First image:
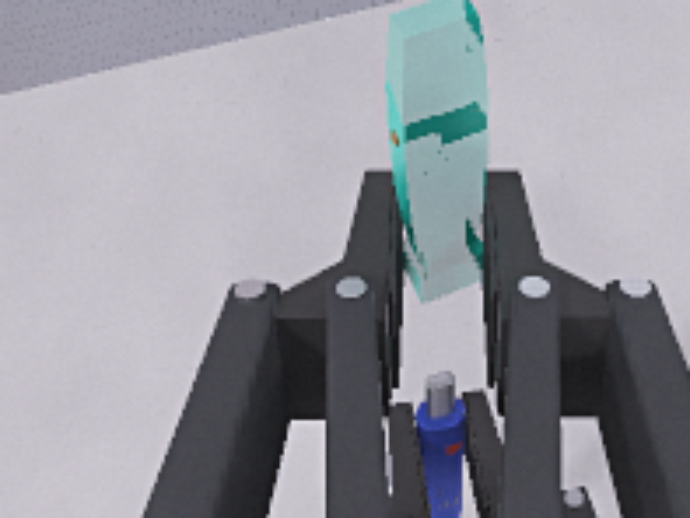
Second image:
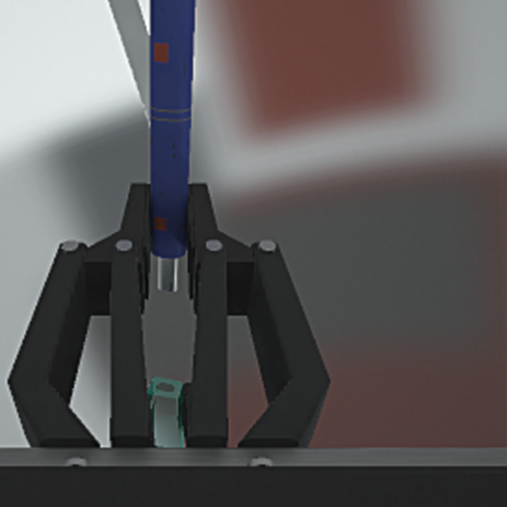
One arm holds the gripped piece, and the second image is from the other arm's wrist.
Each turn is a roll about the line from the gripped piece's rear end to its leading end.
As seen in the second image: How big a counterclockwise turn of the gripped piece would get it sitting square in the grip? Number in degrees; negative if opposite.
24

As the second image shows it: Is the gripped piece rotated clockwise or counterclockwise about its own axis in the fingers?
clockwise

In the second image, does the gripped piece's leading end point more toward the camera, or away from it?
toward

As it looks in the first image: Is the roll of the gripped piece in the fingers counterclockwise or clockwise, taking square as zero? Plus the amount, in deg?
24° counterclockwise
